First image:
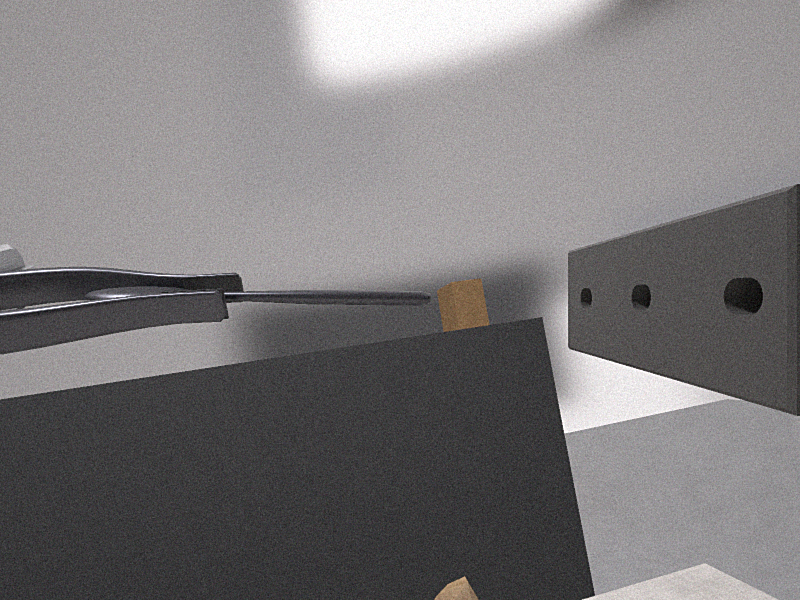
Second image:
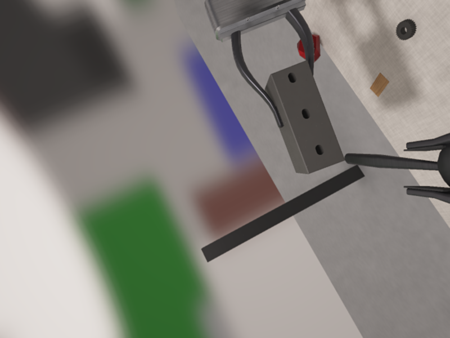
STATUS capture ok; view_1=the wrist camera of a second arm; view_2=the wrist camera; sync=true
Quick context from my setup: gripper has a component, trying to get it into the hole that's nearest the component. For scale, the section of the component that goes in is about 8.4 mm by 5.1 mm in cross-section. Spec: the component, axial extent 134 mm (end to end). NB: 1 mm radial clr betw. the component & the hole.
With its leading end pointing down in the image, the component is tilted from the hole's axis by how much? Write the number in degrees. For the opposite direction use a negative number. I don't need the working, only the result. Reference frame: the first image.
+1

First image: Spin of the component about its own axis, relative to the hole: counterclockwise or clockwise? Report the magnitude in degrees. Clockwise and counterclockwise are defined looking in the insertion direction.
8° clockwise

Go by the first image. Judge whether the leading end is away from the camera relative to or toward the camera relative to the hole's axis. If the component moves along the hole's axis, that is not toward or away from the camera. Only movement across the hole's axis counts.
Away

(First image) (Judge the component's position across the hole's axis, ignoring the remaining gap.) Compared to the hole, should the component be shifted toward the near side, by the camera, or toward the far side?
Toward the near side, 10.7 mm.

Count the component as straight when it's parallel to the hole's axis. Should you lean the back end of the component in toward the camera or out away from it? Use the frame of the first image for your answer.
toward

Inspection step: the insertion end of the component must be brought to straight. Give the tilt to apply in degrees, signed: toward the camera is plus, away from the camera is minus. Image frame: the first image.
-4°

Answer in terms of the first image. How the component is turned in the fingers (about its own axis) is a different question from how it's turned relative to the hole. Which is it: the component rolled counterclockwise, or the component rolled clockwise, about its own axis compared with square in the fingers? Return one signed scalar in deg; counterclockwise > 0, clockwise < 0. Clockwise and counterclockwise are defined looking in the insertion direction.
+12
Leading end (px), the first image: [430, 298]
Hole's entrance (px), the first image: [585, 298]
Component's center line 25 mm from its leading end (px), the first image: [364, 297]
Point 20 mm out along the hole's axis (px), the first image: [529, 298]
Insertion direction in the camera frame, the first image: [1.00, 0.00, 0.00]
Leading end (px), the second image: [346, 158]
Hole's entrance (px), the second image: [319, 149]
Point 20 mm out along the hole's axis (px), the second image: [326, 148]
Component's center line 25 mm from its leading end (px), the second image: [362, 159]
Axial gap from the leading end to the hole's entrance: 54.2 mm
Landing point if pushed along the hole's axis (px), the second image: [323, 159]
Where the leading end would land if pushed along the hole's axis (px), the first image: [574, 298]

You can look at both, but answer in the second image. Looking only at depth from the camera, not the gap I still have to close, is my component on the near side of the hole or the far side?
It's on the far side.

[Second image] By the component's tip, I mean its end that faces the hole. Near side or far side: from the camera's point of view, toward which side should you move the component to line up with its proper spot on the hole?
Near side
